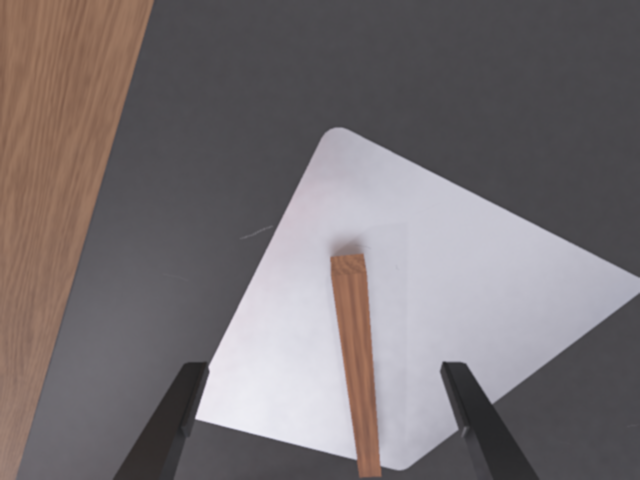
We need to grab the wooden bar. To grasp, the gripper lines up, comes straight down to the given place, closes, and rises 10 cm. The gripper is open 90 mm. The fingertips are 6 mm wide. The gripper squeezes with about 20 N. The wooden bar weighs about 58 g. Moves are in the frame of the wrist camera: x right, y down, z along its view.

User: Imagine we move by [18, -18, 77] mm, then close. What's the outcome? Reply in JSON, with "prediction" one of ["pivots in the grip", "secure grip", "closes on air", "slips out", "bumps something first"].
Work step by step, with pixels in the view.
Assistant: Open fingertips: [279, 291] and [426, 290]
Their height above the table: 11 mm
Way in: clear.
The fingers overlap it by 7 mm from their tips.
Width at the pads: 20 mm
Once gripped, the pads press on it about 5° from head-on.
Weight: about 58 g
Center of mass: [361, 390], 105 mm horizontally from the middle of where it's gripped
The pads can hold that.
Answer: {"prediction": "secure grip"}
